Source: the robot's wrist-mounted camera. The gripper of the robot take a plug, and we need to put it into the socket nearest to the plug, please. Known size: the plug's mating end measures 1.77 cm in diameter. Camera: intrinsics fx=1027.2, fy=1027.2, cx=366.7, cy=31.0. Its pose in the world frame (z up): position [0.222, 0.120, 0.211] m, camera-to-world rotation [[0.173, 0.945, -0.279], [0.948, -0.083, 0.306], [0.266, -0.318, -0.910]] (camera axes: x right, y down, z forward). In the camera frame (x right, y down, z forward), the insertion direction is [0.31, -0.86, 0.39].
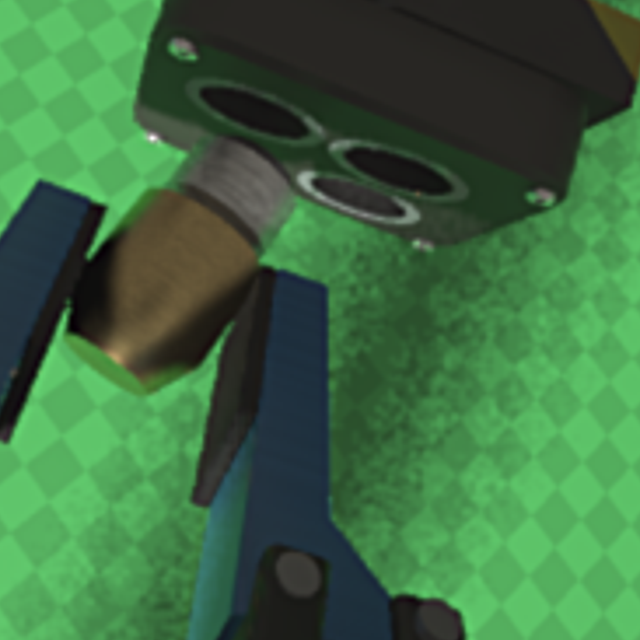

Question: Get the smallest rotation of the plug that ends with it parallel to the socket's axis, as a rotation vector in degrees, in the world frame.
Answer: [4, 7, 15]

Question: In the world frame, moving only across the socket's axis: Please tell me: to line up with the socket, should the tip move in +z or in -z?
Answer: -z

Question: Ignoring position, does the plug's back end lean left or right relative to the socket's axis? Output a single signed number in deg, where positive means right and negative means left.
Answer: -14

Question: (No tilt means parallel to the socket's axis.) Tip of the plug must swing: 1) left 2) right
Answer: 1

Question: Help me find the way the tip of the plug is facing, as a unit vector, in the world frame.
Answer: [-0.71, 0.69, -0.15]

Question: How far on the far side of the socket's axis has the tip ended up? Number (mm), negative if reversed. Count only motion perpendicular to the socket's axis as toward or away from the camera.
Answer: -3.0

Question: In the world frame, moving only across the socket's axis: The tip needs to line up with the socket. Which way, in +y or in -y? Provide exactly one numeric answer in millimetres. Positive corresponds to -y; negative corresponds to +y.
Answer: 2.4

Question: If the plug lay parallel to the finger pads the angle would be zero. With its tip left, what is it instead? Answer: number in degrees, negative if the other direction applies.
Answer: -16

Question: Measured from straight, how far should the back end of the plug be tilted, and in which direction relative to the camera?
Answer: 10°, away from the camera

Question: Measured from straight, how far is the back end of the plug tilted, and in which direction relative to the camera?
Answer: 10°, toward the camera

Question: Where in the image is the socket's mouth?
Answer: (254, 113)

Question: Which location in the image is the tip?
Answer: (256, 162)

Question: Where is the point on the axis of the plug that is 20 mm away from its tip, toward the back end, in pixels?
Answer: (176, 270)

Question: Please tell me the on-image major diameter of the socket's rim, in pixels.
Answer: 119

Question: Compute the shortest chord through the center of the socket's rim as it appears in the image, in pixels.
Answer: 34

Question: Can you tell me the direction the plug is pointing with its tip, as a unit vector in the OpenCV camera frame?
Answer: [0.50, -0.68, 0.54]

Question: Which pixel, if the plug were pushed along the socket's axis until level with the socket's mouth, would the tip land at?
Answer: (274, 114)
